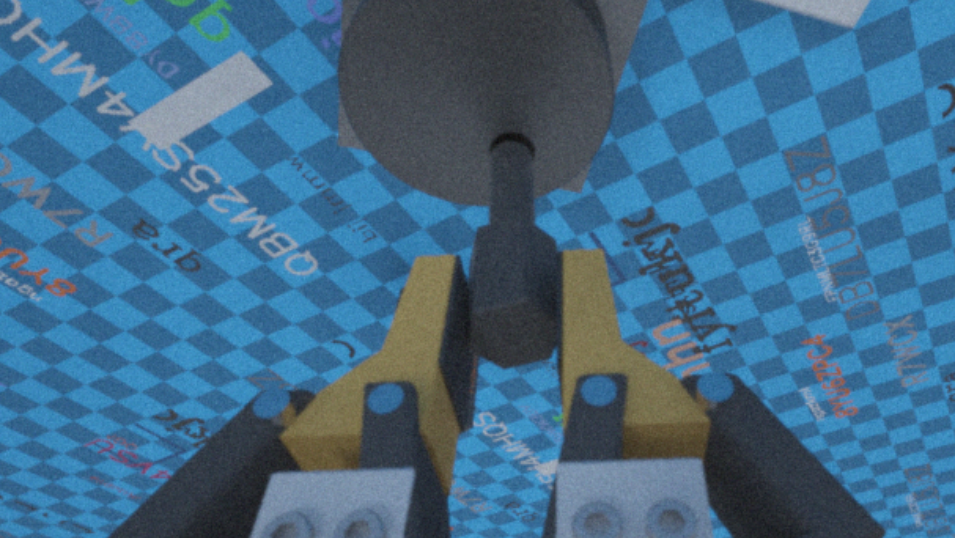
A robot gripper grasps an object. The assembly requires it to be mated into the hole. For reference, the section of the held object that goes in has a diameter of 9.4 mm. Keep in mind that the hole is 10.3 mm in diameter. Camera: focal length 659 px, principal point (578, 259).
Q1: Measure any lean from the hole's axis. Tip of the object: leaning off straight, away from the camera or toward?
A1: Away

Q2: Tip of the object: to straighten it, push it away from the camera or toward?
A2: Toward

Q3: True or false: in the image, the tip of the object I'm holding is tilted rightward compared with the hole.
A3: False

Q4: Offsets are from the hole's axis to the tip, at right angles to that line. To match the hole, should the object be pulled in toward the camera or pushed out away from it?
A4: Pulled in
